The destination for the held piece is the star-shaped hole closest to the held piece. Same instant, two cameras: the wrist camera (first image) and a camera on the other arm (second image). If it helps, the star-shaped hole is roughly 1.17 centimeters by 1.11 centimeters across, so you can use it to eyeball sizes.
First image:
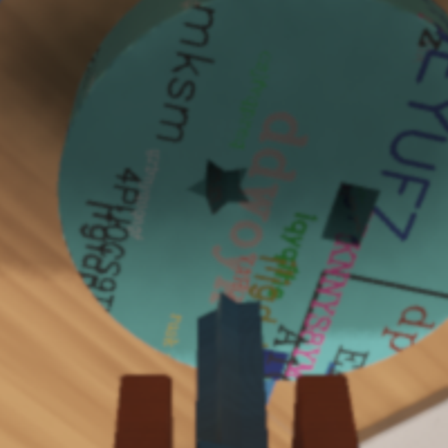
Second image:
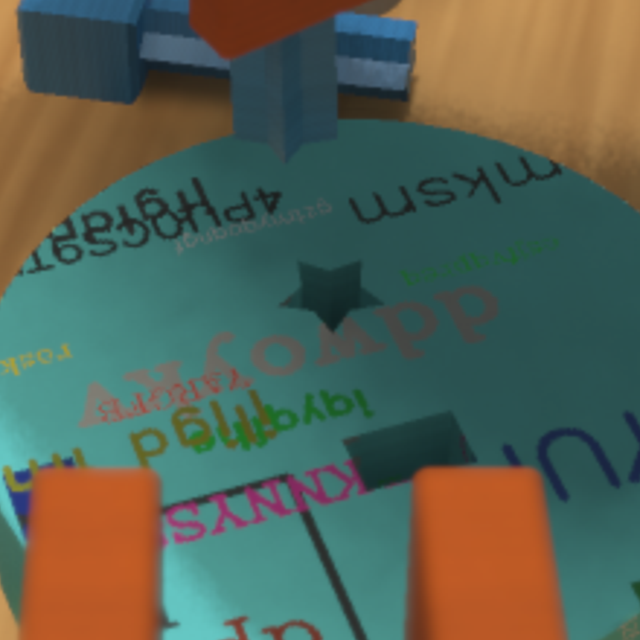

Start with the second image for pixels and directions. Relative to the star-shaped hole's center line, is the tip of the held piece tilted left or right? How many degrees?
1° right
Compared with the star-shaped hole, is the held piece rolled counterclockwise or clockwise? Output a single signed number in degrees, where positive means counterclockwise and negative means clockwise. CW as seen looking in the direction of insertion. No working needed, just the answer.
-2
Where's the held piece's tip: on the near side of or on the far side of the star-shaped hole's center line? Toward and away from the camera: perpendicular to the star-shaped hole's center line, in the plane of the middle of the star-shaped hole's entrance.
near side
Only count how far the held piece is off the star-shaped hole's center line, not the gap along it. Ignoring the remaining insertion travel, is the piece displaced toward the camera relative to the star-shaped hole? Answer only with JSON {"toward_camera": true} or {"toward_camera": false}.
{"toward_camera": true}
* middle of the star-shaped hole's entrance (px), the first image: x=220, y=187
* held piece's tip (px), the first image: x=232, y=317
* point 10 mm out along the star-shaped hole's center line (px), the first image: x=221, y=217
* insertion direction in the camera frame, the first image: [0.01, -0.55, 0.84]
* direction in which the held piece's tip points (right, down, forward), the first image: [0.01, -0.56, 0.83]
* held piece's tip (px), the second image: x=286, y=127
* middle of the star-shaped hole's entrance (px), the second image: x=330, y=292
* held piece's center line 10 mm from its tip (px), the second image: x=283, y=52
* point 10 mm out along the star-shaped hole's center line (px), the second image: x=331, y=227
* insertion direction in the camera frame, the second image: [0.03, 0.73, 0.68]
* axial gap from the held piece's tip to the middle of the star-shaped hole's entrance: 28.9 mm
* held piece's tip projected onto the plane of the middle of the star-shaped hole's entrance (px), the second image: x=288, y=325
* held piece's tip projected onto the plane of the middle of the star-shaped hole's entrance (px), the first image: x=229, y=218
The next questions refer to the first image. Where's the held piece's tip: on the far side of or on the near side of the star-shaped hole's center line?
far side
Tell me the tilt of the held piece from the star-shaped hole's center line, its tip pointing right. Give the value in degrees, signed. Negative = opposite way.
0
